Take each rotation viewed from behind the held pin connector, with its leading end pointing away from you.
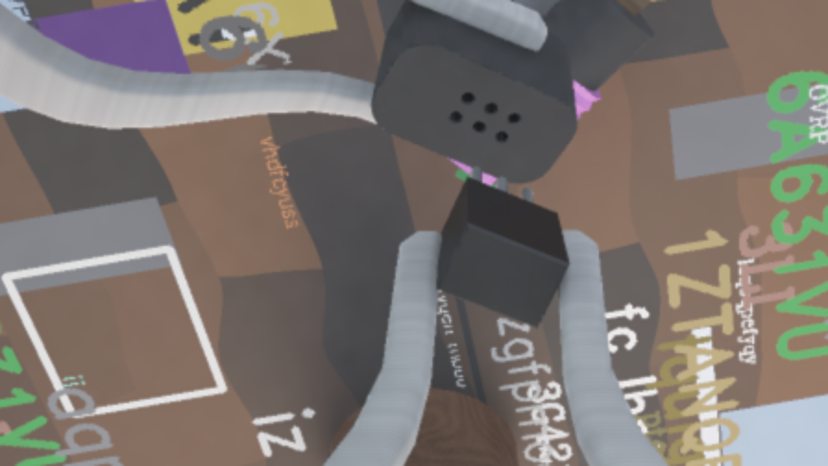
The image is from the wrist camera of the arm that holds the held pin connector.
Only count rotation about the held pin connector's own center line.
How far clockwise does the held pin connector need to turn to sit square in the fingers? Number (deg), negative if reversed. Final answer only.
-25

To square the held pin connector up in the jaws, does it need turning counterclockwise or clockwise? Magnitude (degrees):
counterclockwise, 25°
